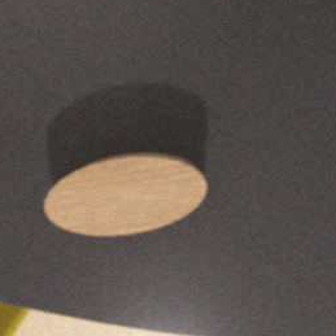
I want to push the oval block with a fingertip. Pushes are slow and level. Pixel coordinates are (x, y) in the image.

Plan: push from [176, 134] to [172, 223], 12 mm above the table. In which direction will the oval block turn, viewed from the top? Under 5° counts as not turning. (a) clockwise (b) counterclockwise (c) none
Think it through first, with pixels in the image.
In the image, it goes mostly down.
The center of mass is at [124, 193].
The push's line passes right of the center of mass.
Pushing down, right of the center of mass, turns it clockwise.
Answer: a
